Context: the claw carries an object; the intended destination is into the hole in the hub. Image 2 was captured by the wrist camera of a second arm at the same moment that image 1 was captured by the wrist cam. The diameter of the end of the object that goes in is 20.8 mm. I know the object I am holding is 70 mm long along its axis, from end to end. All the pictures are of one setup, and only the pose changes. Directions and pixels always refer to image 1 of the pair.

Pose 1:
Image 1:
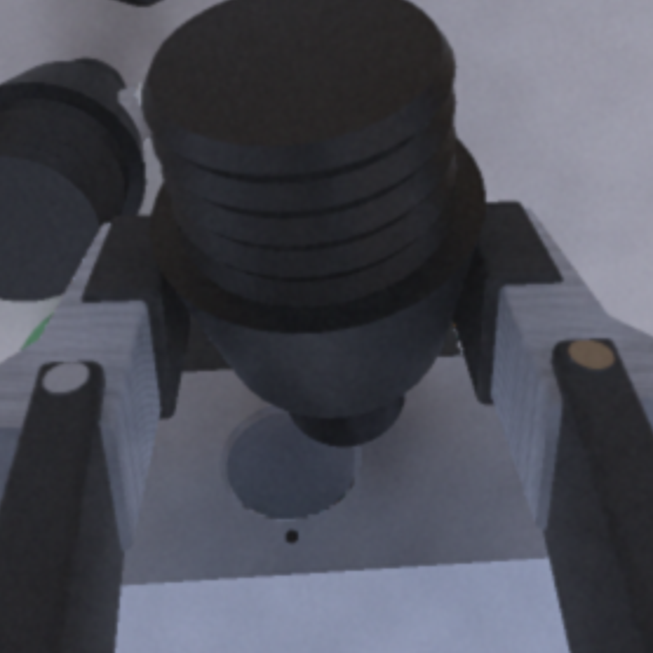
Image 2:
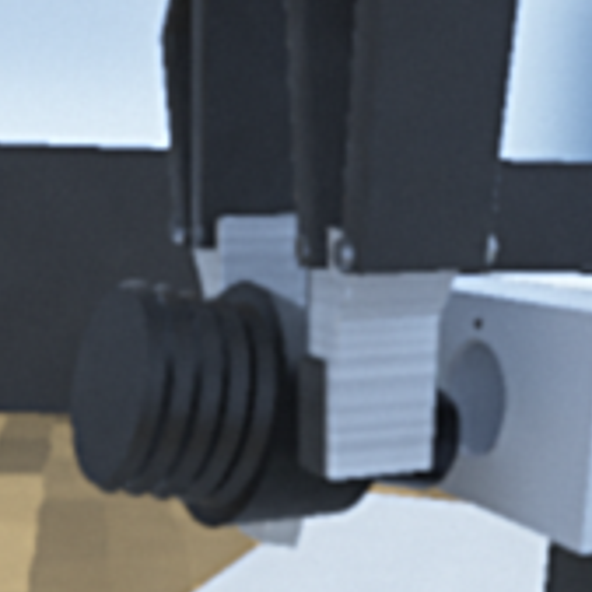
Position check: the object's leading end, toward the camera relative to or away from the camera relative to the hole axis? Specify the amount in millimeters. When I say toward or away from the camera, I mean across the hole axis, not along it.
Away, 10 mm
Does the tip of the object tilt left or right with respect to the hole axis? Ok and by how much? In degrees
Right, 4°
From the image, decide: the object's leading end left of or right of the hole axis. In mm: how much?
Right, 10 mm
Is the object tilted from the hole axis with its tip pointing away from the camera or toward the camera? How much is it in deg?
Away, 11°

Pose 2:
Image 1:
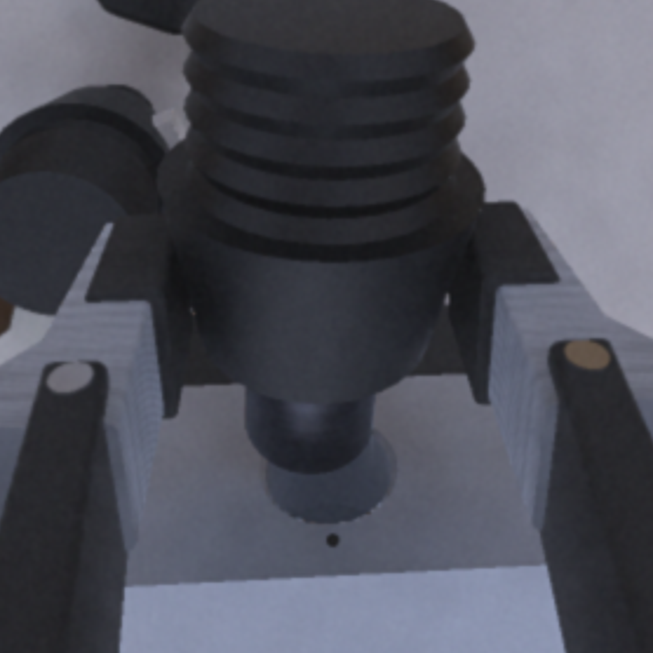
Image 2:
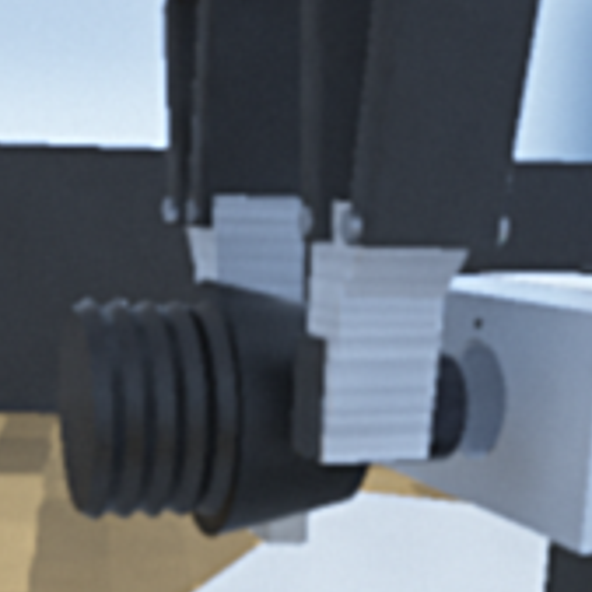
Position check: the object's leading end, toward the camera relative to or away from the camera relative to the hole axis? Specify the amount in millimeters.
Away, 1 mm
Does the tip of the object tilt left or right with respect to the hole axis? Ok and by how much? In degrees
Left, 4°
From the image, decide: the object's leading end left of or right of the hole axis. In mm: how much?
Left, 3 mm
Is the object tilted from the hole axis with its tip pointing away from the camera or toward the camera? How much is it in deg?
0°

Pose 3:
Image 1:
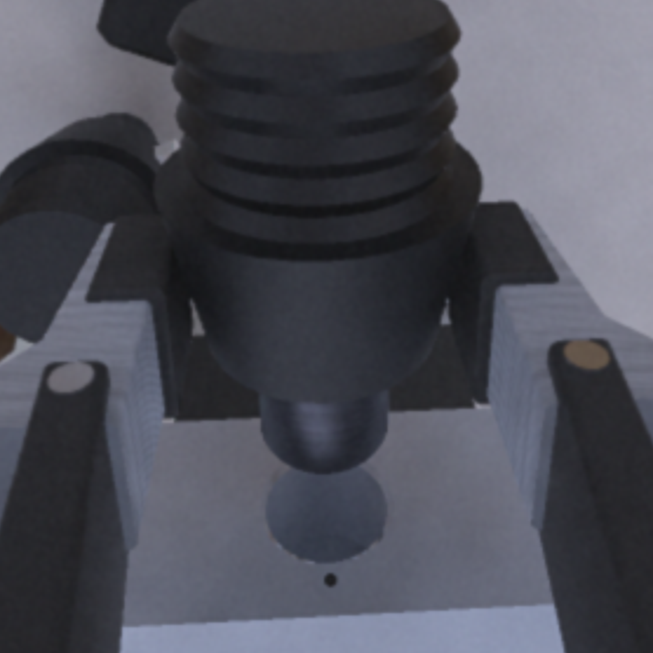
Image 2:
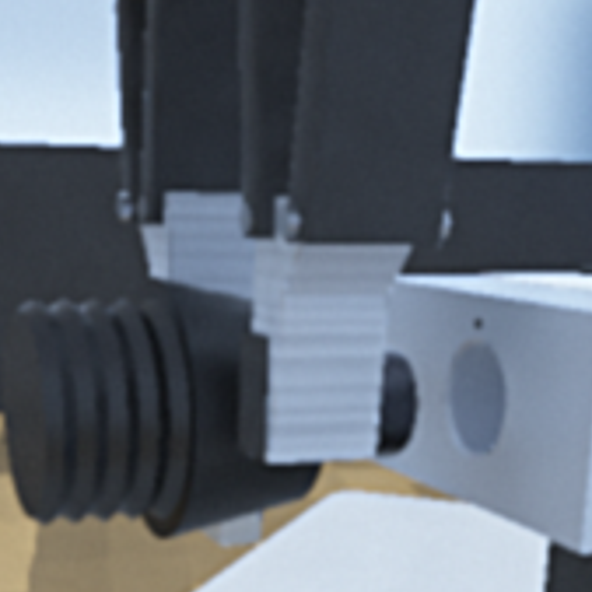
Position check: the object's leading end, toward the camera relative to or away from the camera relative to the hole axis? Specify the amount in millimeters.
0 mm
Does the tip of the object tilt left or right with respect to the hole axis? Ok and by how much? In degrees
0°
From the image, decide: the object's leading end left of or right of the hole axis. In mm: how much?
0 mm
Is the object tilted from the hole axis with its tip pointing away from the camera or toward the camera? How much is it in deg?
0°

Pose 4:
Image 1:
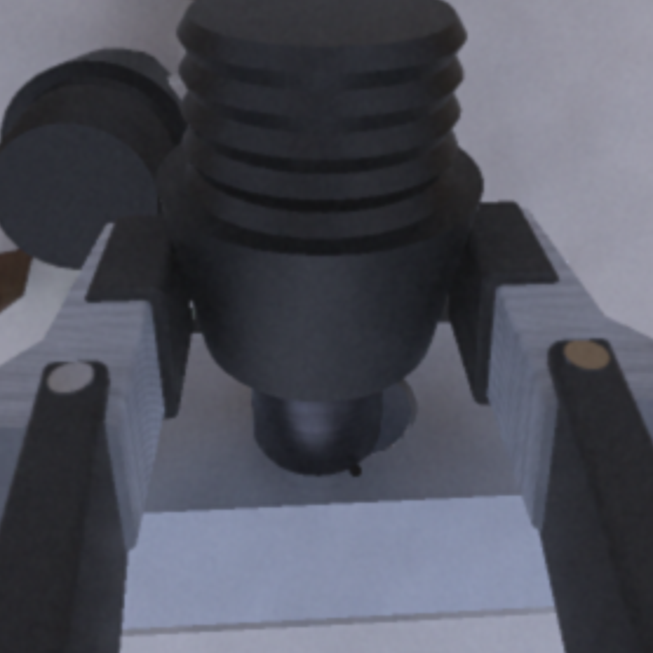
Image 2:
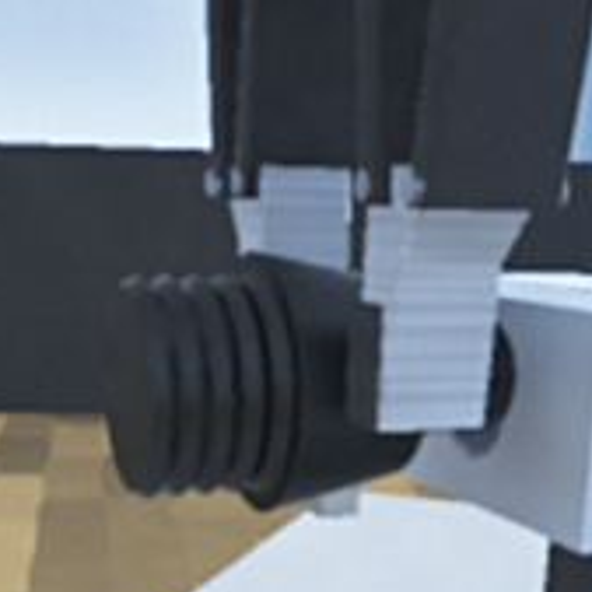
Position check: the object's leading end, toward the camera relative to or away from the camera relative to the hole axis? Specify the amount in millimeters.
Toward, 6 mm
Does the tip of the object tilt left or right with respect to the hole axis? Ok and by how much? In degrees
Left, 2°
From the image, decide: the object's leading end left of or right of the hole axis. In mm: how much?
Left, 5 mm
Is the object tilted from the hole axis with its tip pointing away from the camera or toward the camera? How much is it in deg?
Toward, 1°

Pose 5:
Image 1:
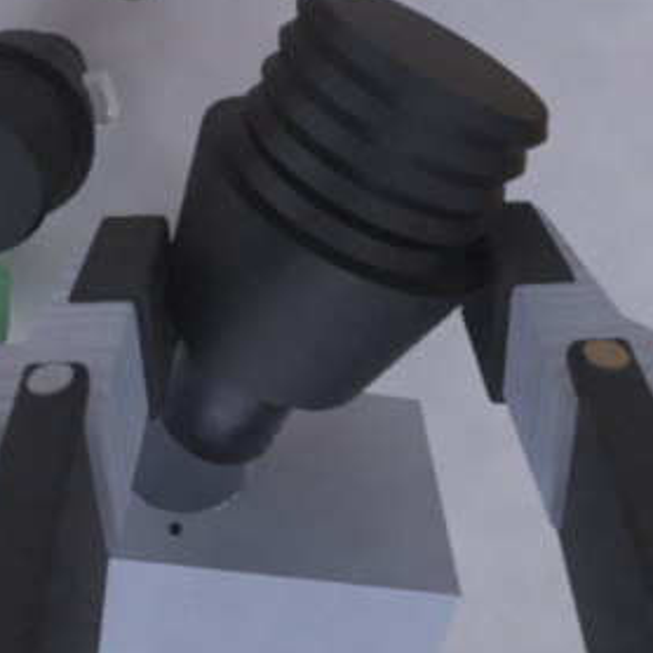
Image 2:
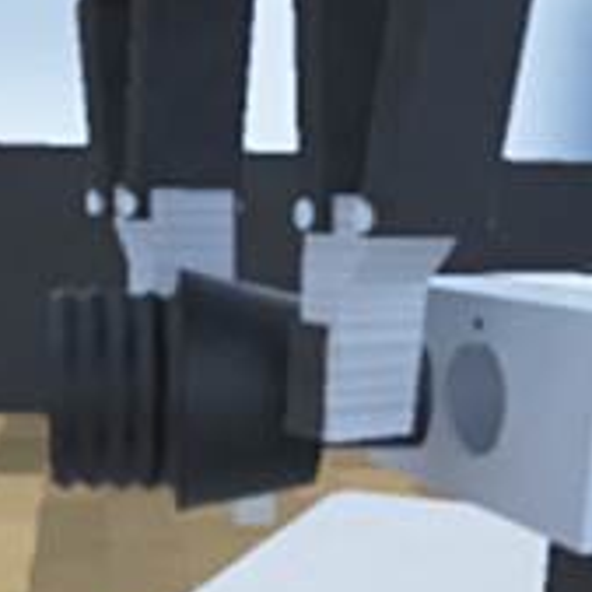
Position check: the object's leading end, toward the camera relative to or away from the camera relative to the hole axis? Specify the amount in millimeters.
0 mm
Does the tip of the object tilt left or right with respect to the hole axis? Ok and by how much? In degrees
Left, 15°
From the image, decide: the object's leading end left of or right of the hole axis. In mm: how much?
Right, 3 mm
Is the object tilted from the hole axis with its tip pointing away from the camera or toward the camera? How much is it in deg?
0°
